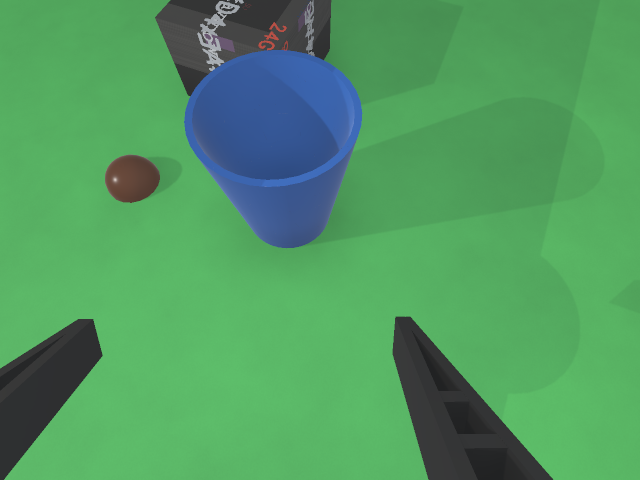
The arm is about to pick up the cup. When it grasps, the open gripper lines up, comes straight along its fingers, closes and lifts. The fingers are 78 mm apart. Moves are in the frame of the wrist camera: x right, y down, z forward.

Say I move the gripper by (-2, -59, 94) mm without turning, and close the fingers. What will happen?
It's held firmly, and lifts cleanly.

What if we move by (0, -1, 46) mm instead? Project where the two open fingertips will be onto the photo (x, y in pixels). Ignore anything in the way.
(169, 304) and (370, 302)

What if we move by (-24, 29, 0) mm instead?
(8, 447) and (304, 444)

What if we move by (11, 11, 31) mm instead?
(184, 344) and (407, 342)

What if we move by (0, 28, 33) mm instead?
(154, 390) and (375, 388)

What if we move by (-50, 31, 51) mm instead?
(51, 380) and (245, 379)

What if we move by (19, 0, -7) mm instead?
(156, 345) and (475, 343)

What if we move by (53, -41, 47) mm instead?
(306, 201) and (505, 200)
